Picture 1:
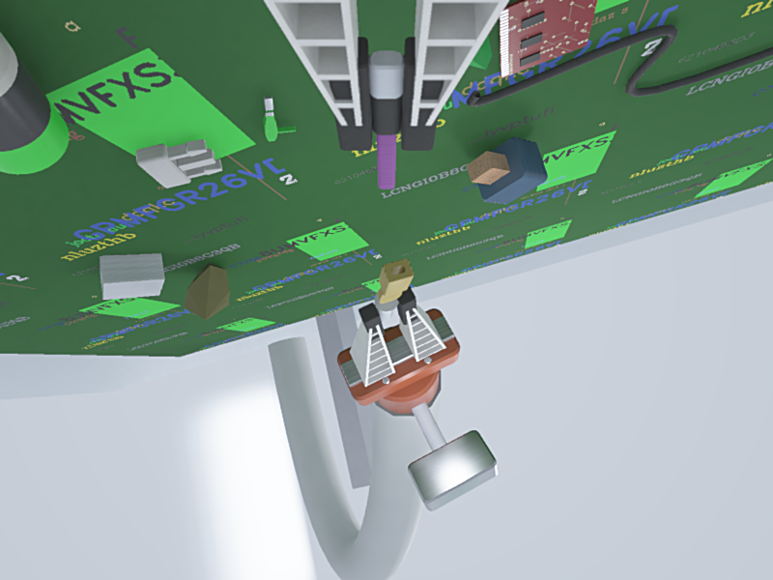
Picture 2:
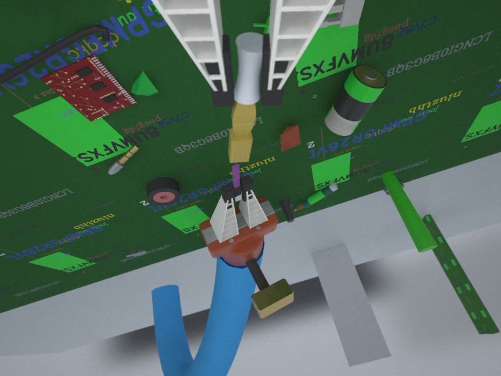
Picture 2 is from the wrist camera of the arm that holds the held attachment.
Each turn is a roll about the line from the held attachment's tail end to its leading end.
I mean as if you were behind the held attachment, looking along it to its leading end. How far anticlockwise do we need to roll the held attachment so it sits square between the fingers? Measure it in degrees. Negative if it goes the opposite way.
-8
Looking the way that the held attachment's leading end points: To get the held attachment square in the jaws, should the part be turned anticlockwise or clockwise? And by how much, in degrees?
clockwise, 8 degrees
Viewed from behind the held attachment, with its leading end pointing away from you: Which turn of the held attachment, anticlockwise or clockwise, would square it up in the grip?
clockwise
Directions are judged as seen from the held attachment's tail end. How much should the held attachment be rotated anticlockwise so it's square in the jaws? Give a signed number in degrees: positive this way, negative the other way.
-8
